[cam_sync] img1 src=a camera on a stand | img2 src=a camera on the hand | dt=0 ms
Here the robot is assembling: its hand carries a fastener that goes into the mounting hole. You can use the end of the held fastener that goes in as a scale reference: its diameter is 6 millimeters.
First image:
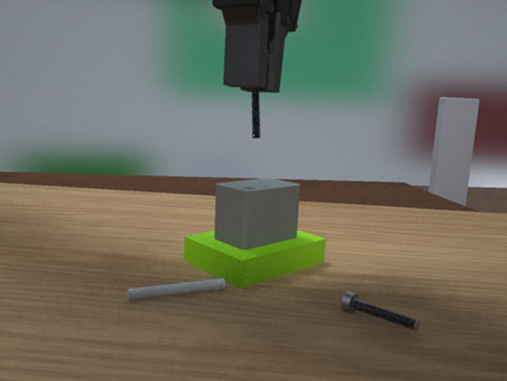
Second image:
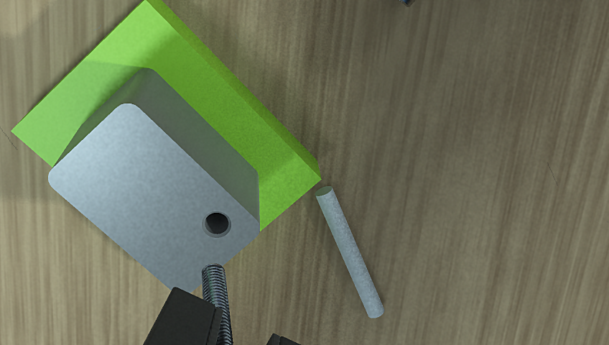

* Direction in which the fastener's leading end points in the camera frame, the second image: [-0.16, -0.43, 0.89]
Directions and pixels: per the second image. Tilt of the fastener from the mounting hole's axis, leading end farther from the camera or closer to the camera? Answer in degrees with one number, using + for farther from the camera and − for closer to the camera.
-3.4
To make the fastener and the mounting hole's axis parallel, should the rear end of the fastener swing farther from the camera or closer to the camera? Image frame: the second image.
Closer
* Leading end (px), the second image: (213, 272)
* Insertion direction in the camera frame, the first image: [-0.05, 0.98, 0.18]
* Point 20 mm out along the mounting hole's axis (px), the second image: (213, 257)
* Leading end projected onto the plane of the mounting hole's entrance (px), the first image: (254, 188)
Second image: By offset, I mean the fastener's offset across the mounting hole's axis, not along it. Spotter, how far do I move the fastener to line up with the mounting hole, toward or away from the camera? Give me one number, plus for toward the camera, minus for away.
-3.3 mm
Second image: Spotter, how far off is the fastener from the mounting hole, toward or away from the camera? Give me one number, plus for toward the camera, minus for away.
+3.3 mm
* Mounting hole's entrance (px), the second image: (216, 224)
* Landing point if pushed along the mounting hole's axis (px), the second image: (218, 214)
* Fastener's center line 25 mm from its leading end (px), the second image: (218, 336)
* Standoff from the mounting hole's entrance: 33.6 mm
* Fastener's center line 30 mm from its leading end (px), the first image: (255, 91)
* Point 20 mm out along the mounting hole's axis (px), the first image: (250, 158)
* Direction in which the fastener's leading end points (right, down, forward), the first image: [0.03, 0.96, 0.27]
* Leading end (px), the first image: (256, 137)
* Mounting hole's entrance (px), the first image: (249, 187)
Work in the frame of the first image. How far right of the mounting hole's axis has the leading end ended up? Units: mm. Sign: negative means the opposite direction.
3.2
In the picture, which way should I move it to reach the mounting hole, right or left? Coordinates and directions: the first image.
left
